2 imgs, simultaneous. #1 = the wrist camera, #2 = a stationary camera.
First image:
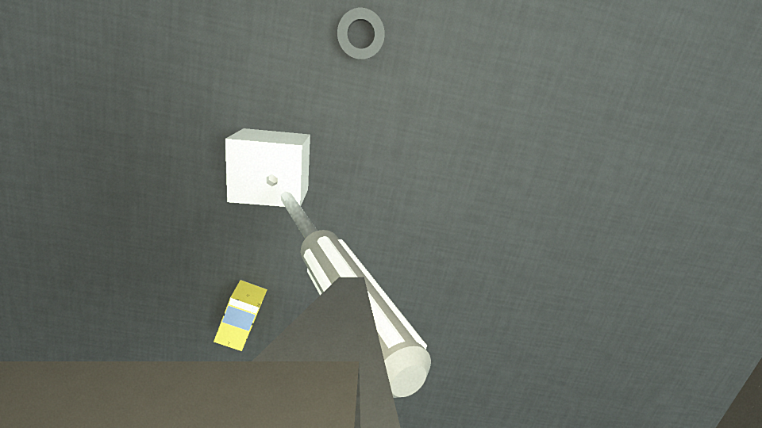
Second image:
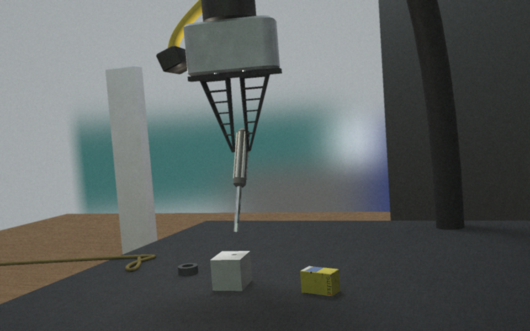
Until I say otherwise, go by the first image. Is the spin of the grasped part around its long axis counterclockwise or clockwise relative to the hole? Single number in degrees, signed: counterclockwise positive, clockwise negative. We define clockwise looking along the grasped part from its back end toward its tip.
5.6
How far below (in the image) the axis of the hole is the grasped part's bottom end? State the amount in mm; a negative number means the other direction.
1.5
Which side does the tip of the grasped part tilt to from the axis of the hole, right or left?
left
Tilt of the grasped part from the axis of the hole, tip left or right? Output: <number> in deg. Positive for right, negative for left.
-22.3
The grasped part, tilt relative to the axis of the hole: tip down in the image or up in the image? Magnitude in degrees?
up, 3.5°
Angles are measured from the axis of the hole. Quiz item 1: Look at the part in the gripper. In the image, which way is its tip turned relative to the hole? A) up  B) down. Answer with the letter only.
A
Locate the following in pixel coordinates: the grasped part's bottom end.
(285, 196)
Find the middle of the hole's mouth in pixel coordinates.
(271, 180)
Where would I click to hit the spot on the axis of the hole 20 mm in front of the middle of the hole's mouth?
(263, 191)
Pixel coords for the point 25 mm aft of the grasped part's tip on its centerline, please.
(298, 215)
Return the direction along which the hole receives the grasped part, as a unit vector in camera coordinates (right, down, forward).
[-0.04, -0.36, 0.93]
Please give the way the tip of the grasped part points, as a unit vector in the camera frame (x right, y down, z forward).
[-0.41, -0.38, 0.83]
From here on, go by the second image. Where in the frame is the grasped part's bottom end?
(236, 232)
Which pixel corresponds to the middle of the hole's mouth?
(234, 254)
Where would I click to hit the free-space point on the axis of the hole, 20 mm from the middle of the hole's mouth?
(232, 237)
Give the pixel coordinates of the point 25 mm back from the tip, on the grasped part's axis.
(237, 211)
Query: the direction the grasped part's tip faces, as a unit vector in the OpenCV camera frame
[-0.06, 0.95, -0.29]
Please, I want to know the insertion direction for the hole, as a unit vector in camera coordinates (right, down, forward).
[0.07, 0.99, 0.07]
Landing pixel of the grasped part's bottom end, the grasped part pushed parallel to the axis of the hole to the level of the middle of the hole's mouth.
(237, 251)
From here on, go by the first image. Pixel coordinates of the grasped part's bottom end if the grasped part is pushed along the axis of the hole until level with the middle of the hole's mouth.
(293, 183)
